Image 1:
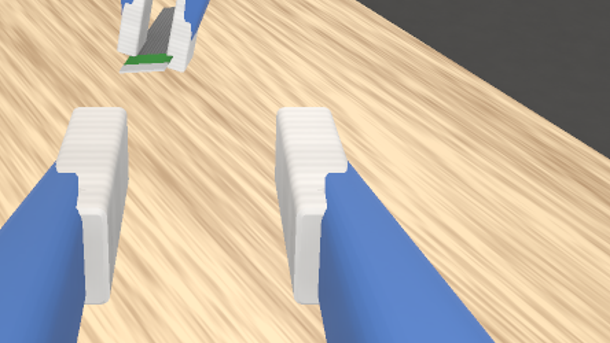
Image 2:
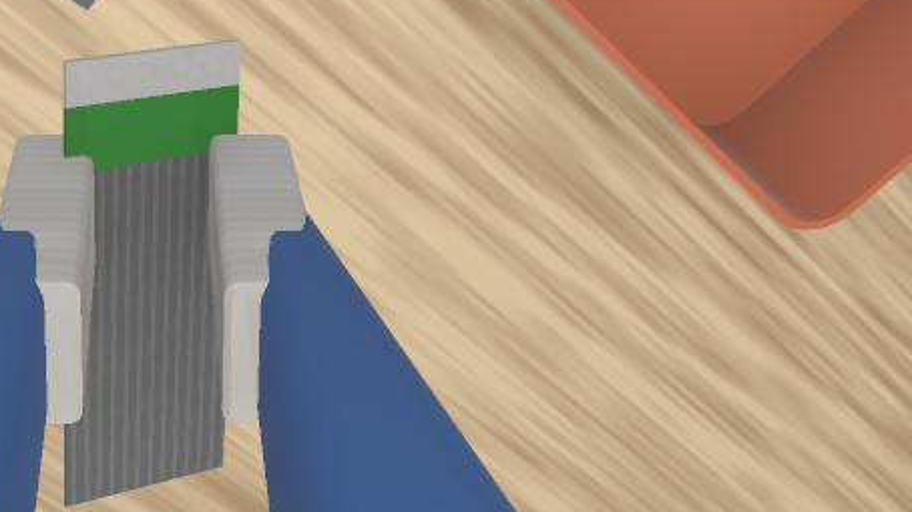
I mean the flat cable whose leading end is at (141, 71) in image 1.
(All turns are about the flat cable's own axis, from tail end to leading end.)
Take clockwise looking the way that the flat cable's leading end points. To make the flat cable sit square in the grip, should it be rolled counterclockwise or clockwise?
Counterclockwise
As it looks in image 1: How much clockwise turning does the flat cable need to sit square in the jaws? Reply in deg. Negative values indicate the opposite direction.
25
